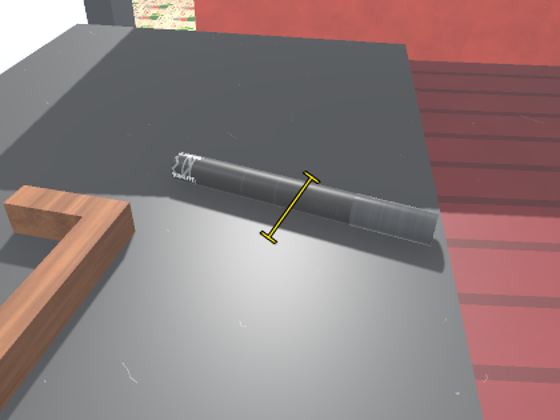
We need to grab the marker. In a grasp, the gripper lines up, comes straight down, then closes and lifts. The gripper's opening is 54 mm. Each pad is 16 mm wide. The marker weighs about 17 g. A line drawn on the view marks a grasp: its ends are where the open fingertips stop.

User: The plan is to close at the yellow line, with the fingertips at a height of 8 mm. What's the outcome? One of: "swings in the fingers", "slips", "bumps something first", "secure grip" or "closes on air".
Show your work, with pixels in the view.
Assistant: Open fingertips: (268, 237) and (311, 177)
Way in: clear.
The fingers overlap it by 8 mm from their tips.
Width at the pads: 15 mm
Once gripped, the pads press on it about 5° from head-on.
Weight: about 17 g
Center of mass: (298, 195), 0 mm horizontally from the middle of where it's gripped
The pads can hold that.
Answer: secure grip
